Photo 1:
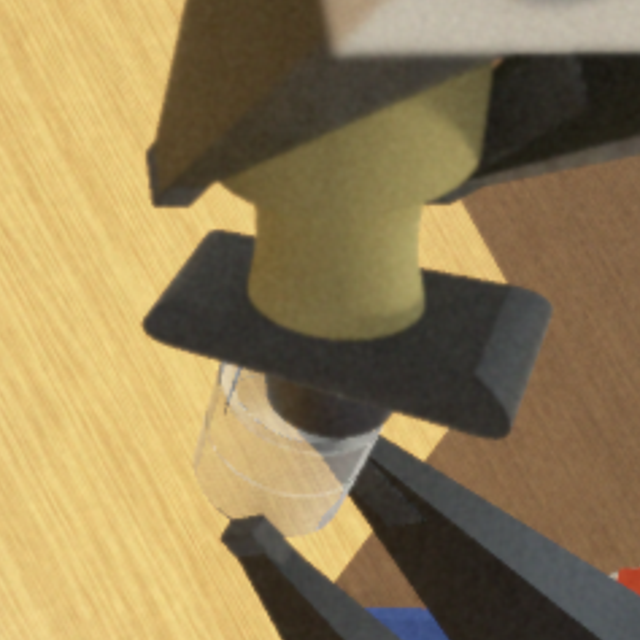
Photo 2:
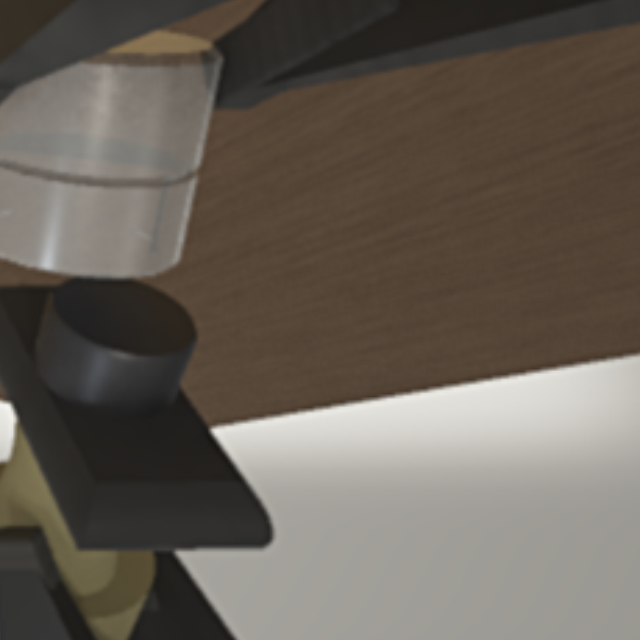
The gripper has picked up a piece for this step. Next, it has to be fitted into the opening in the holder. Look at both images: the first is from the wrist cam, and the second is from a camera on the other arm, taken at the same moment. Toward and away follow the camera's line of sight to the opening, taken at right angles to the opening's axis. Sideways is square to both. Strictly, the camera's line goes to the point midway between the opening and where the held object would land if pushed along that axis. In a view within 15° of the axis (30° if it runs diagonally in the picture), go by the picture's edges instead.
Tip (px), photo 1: (329, 395)
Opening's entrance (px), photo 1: (300, 388)
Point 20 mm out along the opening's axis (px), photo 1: (338, 294)
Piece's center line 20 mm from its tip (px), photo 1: (332, 284)
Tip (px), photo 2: (122, 312)
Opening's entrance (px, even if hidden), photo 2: (66, 239)
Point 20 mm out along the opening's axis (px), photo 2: (41, 386)
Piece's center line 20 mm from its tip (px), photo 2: (82, 432)
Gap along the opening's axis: 8 mm
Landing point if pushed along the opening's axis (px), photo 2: (133, 253)
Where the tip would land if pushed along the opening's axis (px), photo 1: (314, 428)
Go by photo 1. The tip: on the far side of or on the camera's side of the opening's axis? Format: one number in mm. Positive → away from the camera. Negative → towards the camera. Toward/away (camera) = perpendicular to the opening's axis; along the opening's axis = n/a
-6
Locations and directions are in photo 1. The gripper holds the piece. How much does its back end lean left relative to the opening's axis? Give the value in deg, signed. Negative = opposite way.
13.4
